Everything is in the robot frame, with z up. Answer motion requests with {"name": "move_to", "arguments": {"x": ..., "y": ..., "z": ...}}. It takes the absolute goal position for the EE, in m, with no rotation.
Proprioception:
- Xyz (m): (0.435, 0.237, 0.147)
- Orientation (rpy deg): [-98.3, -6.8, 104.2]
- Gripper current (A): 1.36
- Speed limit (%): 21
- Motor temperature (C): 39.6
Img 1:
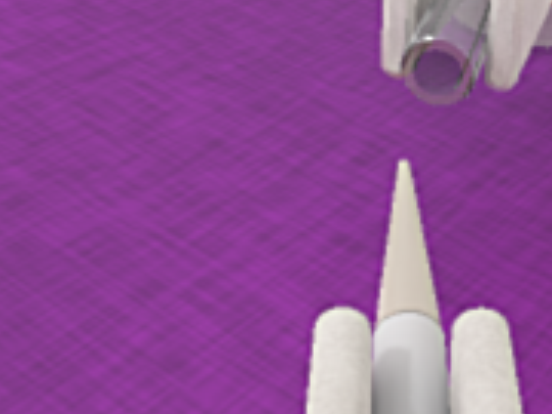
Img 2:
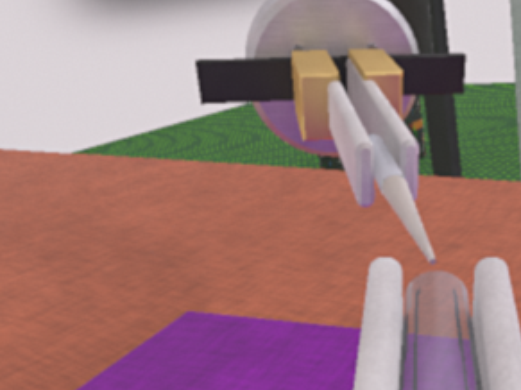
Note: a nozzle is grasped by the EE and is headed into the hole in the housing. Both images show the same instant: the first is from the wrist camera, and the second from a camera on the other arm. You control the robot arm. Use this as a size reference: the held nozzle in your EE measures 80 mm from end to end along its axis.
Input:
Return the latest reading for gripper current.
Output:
1.36 A
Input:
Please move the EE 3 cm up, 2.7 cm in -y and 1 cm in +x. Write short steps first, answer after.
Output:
Now at (0.435, 0.237, 0.147)
Move by (0.010, -0.027, 0.030)
x: 0.435 + 0.010 = 0.445
y: 0.237 - 0.027 = 0.210
z: 0.147 + 0.030 = 0.177
Answer: {"name": "move_to", "arguments": {"x": 0.445, "y": 0.210, "z": 0.177}}
